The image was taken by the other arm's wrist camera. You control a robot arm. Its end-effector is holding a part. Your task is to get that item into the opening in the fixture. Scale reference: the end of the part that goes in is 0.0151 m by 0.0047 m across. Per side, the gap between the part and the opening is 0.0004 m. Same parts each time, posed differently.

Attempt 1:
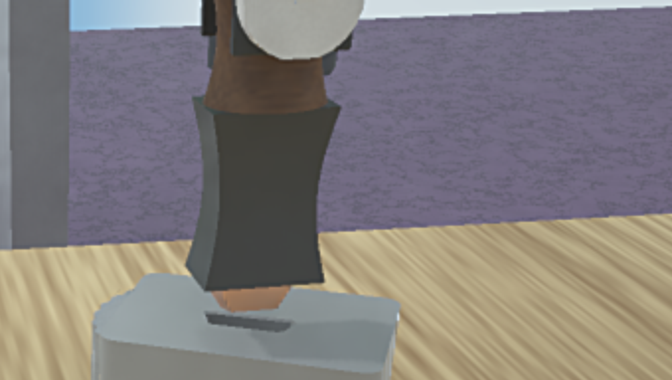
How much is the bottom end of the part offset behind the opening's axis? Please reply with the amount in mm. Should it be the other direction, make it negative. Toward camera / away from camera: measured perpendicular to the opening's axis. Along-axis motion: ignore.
-4.7
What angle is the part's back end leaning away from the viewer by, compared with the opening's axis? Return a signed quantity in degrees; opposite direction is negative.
1
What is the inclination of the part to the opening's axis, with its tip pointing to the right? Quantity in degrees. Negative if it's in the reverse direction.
1

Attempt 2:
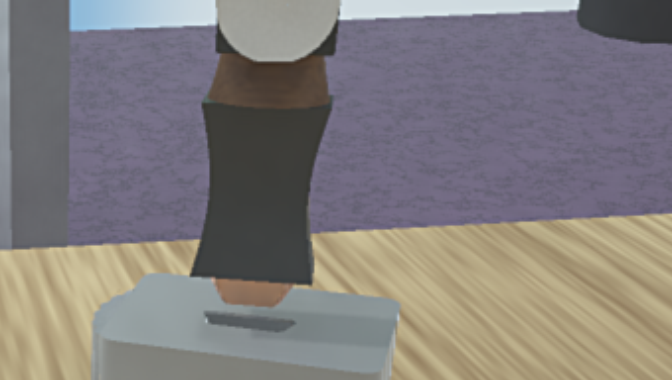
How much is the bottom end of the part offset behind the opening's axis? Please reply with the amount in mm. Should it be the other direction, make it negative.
-0.2
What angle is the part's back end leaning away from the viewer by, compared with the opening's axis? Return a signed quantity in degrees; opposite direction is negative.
4
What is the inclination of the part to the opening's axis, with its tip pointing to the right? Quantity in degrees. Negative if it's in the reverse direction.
0

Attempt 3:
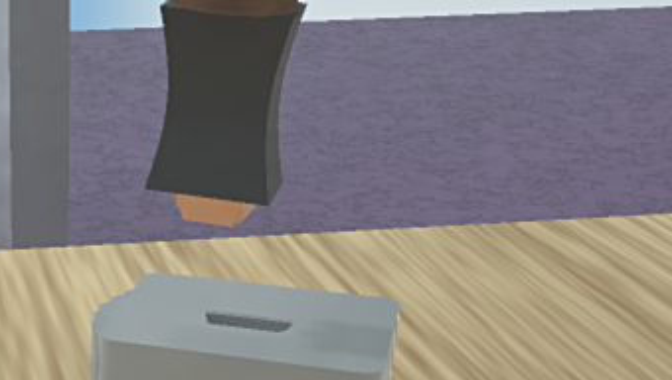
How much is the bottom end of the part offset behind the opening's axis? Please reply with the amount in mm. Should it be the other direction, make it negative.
-3.0
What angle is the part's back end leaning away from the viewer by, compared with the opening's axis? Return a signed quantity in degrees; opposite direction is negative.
-1
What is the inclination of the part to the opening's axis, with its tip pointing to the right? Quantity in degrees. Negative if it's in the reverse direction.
-3

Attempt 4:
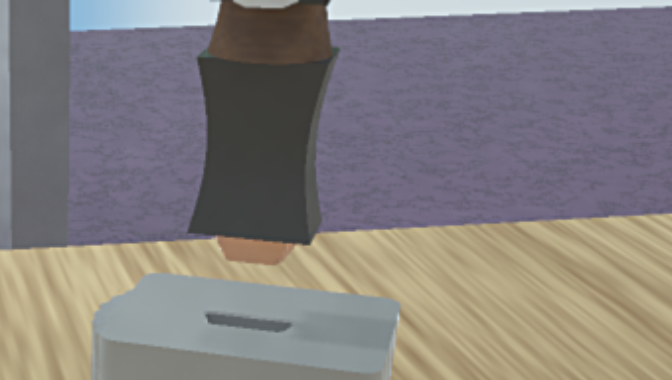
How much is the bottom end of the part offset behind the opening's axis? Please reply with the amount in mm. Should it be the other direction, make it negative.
0.0
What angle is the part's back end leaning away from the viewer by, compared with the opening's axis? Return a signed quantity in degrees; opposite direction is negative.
0
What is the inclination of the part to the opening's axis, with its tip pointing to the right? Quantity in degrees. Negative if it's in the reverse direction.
0

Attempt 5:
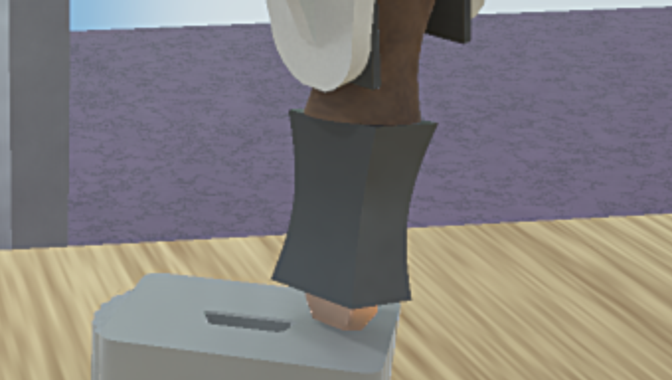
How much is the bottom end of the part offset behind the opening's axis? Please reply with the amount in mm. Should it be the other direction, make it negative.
-1.7
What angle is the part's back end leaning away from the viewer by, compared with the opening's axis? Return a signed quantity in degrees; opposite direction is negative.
6
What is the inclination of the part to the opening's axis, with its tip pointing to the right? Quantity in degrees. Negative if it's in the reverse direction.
-1

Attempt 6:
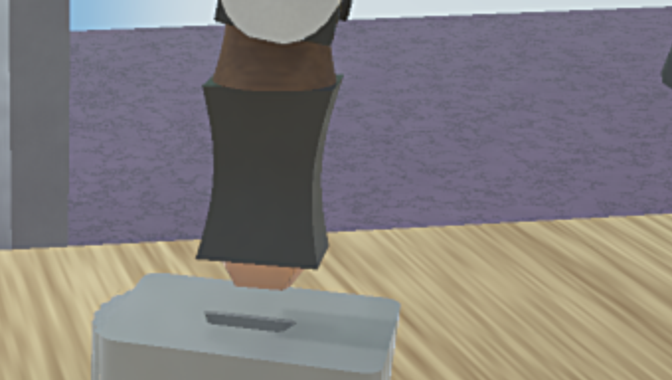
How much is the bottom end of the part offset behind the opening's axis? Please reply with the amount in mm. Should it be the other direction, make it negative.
-0.1
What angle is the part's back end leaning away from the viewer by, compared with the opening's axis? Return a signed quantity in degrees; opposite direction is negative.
1
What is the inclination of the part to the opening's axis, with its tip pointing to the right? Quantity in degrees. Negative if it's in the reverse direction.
1

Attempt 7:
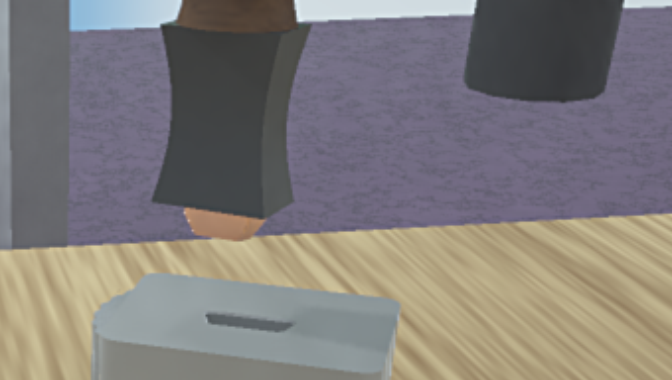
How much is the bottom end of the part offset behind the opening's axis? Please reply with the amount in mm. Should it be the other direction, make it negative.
1.0
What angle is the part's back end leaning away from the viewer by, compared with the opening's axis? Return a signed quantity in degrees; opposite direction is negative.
3
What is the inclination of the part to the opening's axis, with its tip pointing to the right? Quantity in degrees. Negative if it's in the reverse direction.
0

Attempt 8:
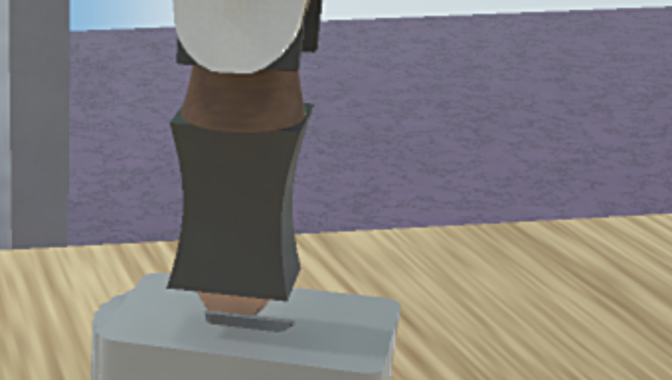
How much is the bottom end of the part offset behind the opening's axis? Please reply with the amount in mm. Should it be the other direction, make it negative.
-2.2
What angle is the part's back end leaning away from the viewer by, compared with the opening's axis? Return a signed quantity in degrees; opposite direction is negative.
-5
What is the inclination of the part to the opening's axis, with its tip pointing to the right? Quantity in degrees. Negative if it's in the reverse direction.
1
